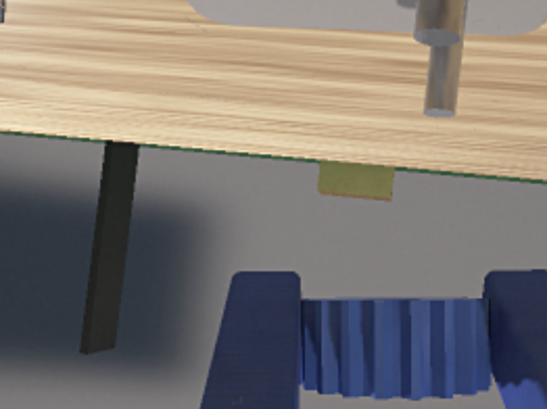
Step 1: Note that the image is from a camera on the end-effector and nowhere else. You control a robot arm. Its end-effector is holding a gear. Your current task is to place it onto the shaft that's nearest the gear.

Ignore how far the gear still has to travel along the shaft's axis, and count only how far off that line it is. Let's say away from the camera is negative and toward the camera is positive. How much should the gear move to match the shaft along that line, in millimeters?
+3 mm
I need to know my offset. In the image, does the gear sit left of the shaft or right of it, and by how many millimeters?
Left of it, 2 mm
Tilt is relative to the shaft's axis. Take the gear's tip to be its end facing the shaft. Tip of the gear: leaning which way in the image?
Left
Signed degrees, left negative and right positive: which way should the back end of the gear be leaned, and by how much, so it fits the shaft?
-7°
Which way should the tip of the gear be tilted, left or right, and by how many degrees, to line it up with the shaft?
Right, 7 degrees
